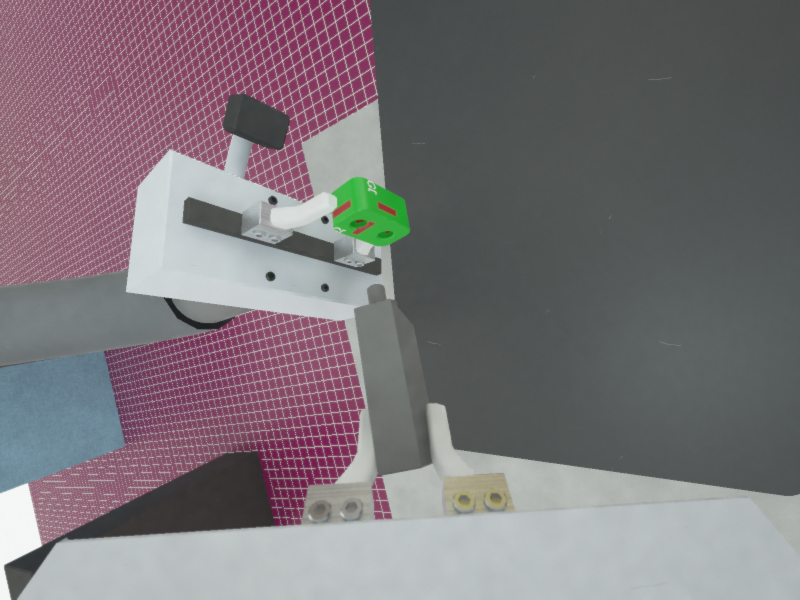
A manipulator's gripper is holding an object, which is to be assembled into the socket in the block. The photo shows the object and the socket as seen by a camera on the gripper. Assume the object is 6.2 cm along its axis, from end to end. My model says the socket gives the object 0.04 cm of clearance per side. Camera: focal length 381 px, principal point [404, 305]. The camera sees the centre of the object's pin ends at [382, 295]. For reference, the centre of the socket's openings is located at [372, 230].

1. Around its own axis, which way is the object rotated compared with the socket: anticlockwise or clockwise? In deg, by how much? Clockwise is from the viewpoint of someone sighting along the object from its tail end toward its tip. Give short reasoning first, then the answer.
Across its tip, its midline runs from [374, 297] to [390, 292]
Matched to the socket, that would run from [376, 298] to [388, 291]
So it's rolled about 26° clockwise
So: clockwise, 26°

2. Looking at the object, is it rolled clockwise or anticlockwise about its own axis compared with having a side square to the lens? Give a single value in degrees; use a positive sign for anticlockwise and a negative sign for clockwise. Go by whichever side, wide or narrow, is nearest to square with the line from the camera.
+14

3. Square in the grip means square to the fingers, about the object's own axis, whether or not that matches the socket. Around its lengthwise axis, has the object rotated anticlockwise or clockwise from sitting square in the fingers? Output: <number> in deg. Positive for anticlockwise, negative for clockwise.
+14

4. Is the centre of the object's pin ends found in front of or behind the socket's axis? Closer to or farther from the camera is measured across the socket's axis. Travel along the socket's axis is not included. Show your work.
Tip at [382, 295], socket at [372, 230]
Gap along the axis ≈ 36.7 mm
Pushed straight in, it lands at [370, 212]
Its miss has a component of 18.4 px toward the viewer
Scale that way ≈ 1.2 px/mm
Offset = 18.4 / 1.2 = 15.3 mm
So: in front

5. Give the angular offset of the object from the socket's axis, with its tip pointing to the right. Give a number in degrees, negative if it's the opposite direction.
-1

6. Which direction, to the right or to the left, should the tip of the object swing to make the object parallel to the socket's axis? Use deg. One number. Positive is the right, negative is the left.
+1

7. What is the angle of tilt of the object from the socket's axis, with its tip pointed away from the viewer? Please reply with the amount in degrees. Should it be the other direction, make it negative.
+4

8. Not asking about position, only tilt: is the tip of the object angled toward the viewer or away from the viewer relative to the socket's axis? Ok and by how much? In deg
away, 4°

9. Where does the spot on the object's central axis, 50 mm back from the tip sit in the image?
[406, 429]

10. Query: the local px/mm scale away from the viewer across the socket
1.1

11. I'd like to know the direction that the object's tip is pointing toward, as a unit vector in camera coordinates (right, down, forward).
[-0.18, -0.92, 0.36]

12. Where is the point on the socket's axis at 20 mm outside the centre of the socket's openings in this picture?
[378, 271]

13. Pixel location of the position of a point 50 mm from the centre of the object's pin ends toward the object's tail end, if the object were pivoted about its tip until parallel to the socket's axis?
[402, 430]

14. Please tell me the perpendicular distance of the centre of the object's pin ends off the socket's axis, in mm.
15.3 mm
